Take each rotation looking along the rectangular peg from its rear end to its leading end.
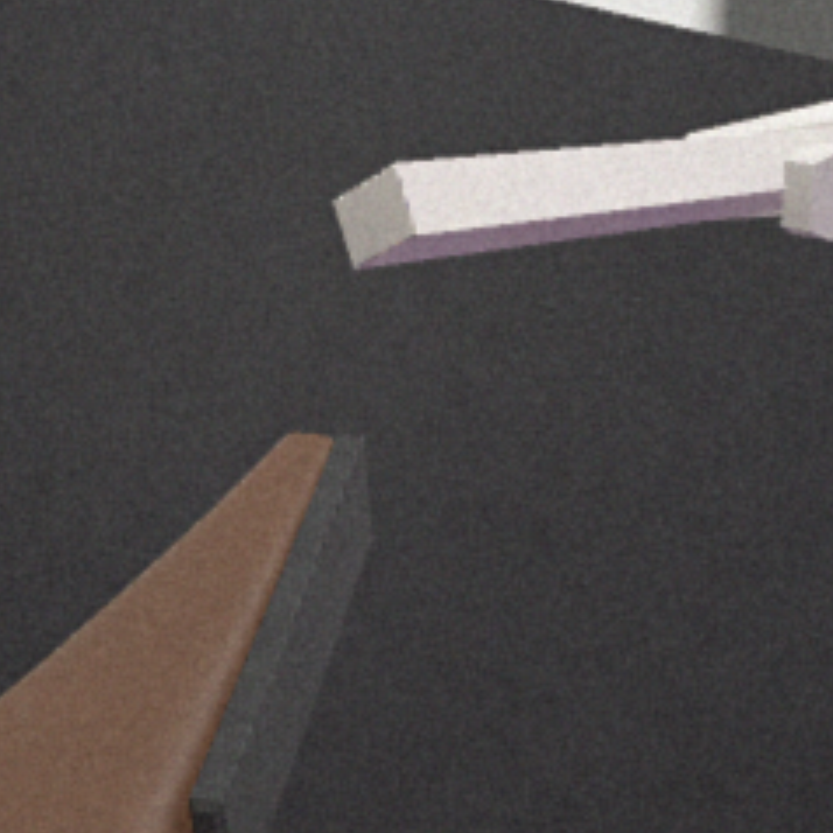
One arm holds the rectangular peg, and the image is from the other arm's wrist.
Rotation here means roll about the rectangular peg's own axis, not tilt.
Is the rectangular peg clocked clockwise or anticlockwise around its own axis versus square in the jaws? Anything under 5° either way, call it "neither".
Clockwise
